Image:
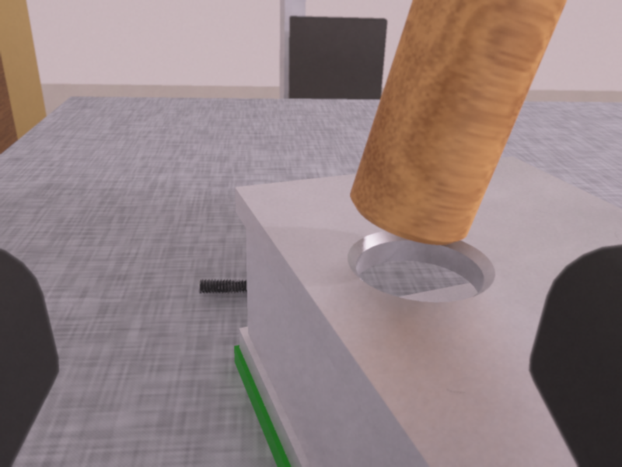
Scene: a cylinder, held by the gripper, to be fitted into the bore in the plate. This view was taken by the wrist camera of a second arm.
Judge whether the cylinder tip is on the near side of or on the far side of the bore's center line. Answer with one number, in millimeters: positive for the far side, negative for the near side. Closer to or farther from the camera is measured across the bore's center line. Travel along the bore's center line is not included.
+2
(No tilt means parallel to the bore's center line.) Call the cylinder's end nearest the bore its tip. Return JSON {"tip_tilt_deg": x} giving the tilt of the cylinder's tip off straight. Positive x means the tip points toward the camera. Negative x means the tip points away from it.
{"tip_tilt_deg": 5}
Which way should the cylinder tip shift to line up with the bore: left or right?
Right
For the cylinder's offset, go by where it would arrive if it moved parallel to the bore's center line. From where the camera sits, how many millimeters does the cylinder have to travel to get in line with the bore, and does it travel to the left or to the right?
4 mm, to the right
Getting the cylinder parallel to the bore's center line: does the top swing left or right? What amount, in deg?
Left, 13°
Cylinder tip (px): (405, 219)
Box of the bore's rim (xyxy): [356, 233, 485, 296]
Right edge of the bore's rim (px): (485, 270)
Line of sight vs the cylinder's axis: 71°
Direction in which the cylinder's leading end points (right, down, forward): [-0.27, 0.88, 0.39]
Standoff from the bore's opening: 9 mm
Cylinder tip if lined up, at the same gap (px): (425, 224)
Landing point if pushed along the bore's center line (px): (401, 255)
